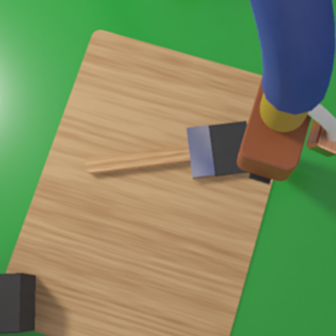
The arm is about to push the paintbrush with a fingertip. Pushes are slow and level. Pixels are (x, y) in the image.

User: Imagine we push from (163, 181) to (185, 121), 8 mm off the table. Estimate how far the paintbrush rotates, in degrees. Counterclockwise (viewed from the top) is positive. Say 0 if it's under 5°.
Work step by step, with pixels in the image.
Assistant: In the image, it goes mostly up.
The center of mass is at (189, 153).
The push's line passes left of the center of mass.
Pushing up, left of the center of mass, turns it clockwise.
Answer: -42
